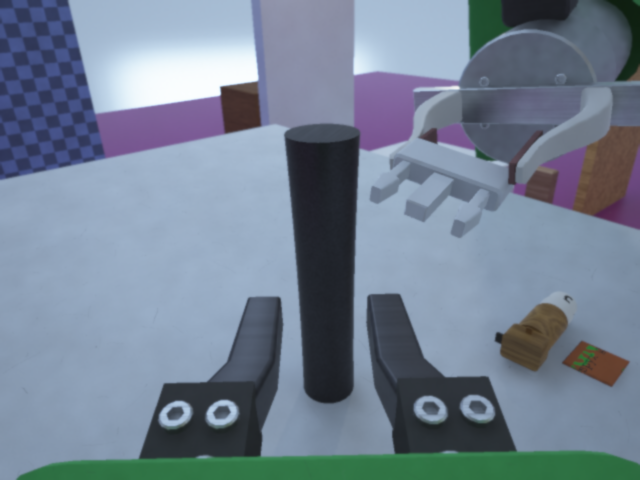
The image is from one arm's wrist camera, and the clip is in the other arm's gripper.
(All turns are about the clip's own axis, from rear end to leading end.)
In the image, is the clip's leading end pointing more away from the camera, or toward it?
toward
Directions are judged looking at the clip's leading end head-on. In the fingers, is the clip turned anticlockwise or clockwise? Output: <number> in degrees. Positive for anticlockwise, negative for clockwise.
-16
